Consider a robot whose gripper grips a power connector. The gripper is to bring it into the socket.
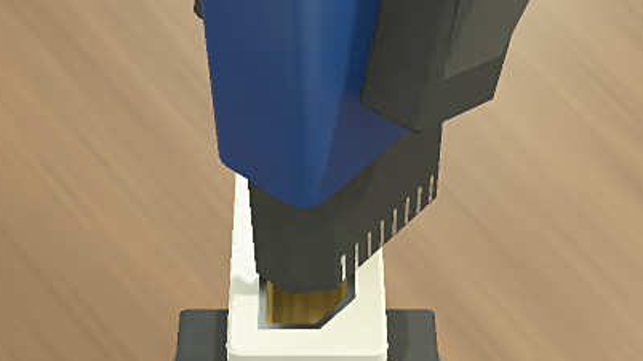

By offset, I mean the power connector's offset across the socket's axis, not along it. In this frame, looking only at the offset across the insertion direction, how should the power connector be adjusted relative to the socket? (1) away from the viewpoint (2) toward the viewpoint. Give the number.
2
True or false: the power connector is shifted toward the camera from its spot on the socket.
False
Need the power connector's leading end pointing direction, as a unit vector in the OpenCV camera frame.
[0.03, 0.58, 0.81]
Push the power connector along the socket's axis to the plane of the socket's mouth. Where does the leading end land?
x=358, y=232
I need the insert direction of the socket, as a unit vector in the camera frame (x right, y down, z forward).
[0.00, 0.63, 0.77]
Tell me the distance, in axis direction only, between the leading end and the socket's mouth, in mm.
1 mm
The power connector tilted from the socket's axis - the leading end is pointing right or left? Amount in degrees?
right, 1°
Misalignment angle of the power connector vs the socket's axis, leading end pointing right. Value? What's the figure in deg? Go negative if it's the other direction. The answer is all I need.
1
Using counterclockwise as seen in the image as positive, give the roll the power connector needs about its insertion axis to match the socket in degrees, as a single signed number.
41
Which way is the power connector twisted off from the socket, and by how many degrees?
Clockwise, 41°
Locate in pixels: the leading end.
x=358, y=226
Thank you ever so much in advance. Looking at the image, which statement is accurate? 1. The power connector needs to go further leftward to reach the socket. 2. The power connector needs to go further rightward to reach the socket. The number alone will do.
1
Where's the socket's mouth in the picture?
x=307, y=238
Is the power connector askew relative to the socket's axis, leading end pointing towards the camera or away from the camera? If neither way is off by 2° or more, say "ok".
away
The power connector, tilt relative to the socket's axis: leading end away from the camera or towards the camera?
away
